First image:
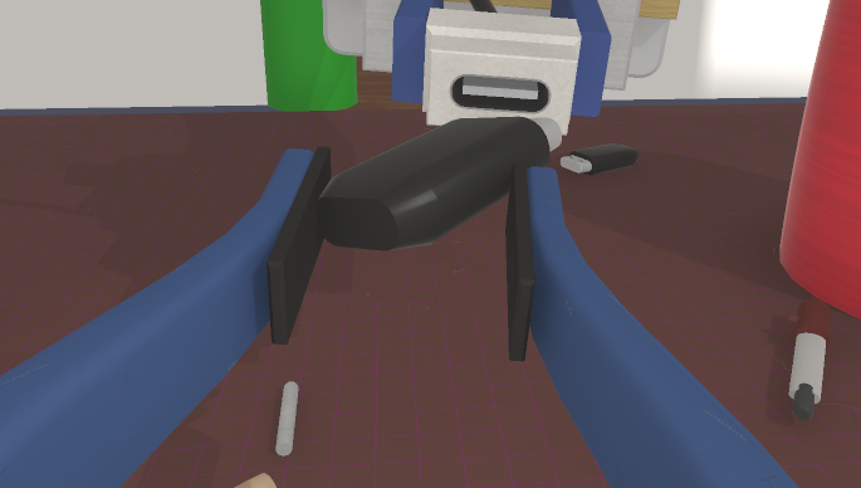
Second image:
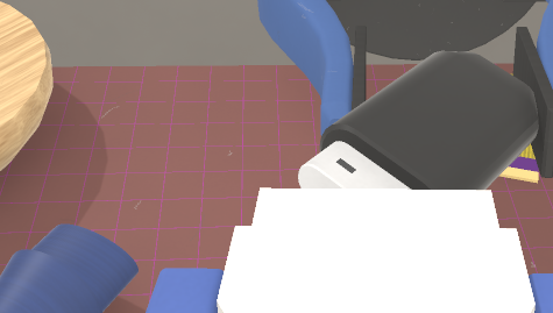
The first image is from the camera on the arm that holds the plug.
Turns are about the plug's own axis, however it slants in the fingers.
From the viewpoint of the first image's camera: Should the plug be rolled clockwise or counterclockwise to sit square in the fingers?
Clockwise

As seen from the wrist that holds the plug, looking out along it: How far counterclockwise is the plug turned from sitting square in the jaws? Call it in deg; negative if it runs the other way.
+18

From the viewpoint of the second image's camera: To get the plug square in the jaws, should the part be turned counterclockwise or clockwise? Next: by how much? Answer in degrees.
18° counterclockwise

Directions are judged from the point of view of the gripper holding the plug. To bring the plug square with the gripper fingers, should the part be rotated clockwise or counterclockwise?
Clockwise
